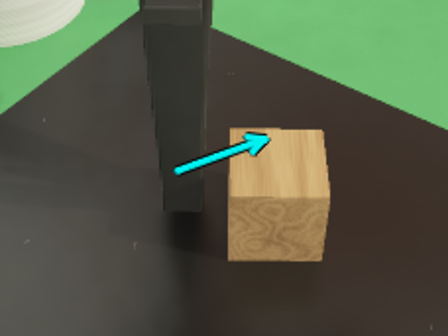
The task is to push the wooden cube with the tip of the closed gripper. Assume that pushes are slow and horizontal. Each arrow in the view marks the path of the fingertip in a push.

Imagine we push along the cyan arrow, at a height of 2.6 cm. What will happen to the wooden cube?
It slides, and turns clockwise by about 35° (seen from above).
